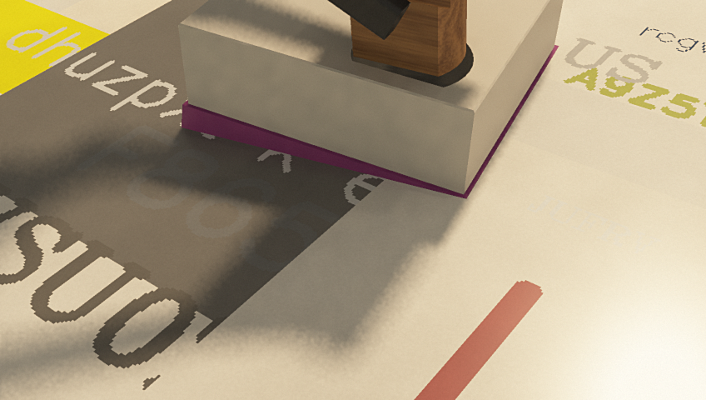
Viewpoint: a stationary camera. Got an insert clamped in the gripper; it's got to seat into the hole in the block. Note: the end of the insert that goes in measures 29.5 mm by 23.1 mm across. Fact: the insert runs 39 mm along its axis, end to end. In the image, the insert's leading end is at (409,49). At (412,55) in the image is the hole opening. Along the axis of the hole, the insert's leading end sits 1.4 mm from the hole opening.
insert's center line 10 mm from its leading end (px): (408,15)
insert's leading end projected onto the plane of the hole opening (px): (409,54)

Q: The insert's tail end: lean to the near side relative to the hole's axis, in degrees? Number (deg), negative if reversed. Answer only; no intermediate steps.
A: 0

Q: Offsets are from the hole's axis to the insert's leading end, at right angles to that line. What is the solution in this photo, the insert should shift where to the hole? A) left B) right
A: B

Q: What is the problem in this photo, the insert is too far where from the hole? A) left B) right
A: A

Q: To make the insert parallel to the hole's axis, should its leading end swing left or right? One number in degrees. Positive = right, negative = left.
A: -5

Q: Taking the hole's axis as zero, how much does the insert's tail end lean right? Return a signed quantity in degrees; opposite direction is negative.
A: -5
